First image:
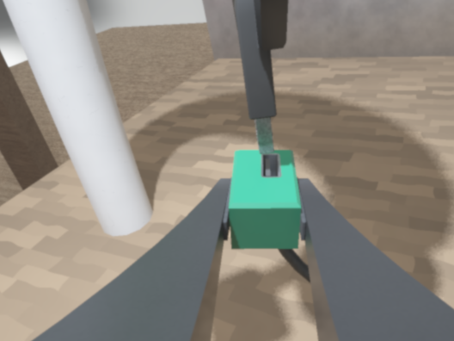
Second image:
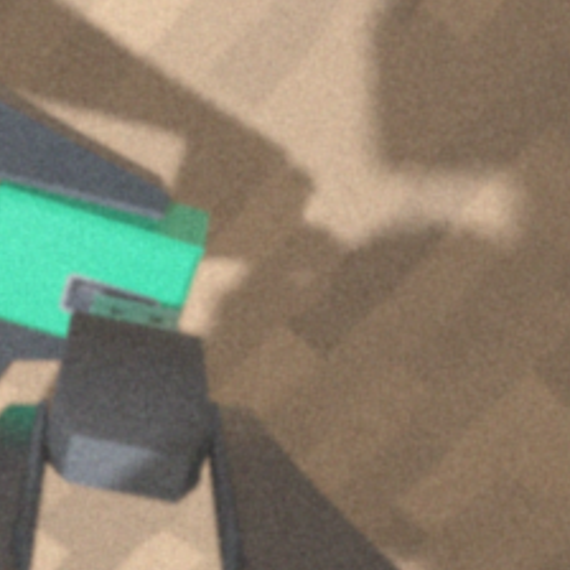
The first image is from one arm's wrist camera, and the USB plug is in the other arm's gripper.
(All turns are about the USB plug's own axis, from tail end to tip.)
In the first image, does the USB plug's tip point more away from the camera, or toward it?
Away

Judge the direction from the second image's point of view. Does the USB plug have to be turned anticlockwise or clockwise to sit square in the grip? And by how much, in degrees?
11 degrees anticlockwise

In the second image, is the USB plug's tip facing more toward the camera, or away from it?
Away
